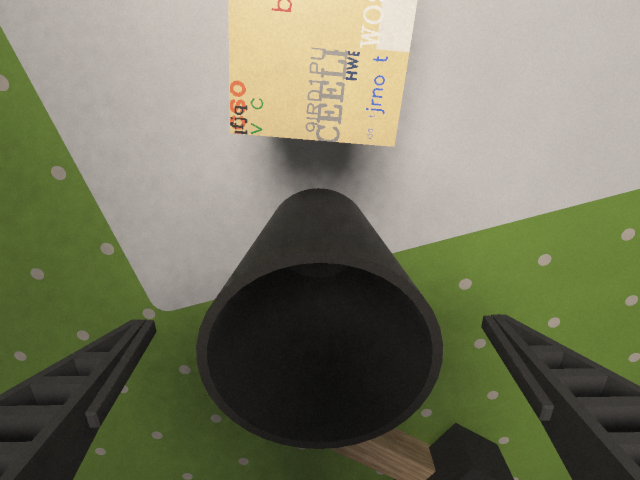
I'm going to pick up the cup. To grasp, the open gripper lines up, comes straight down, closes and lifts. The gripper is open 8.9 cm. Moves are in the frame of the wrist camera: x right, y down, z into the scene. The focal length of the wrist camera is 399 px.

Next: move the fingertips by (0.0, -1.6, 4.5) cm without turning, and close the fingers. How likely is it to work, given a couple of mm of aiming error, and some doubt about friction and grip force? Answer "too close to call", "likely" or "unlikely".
too close to call
